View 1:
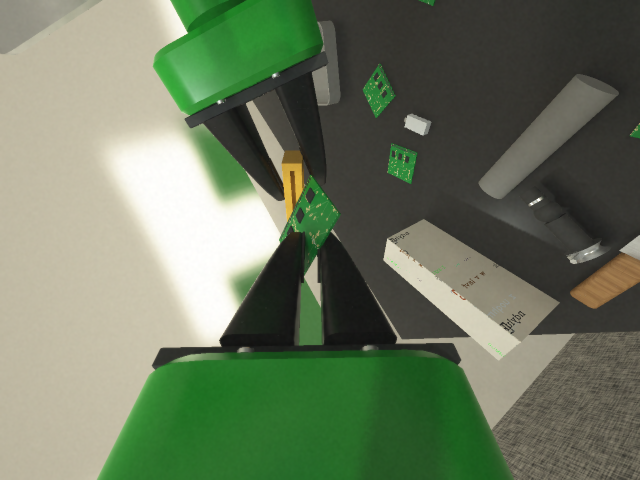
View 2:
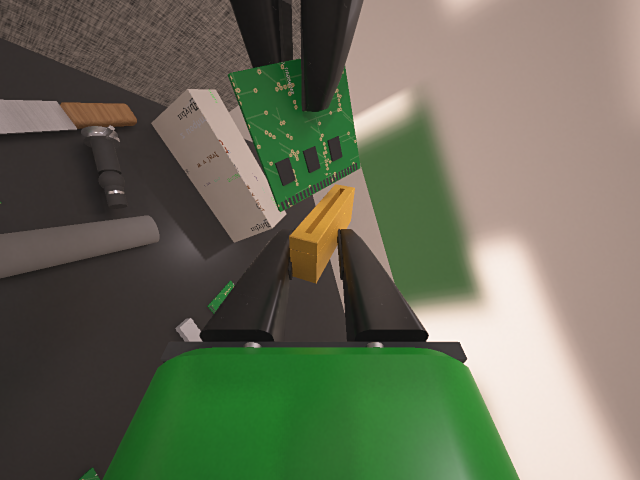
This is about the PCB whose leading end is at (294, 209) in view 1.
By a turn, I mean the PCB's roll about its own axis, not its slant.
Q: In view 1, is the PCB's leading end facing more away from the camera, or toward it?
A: away
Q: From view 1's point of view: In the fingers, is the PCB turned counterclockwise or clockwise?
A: clockwise
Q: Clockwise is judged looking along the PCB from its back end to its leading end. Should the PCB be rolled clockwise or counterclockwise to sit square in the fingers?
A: counterclockwise
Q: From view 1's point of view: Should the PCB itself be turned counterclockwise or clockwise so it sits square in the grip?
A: counterclockwise
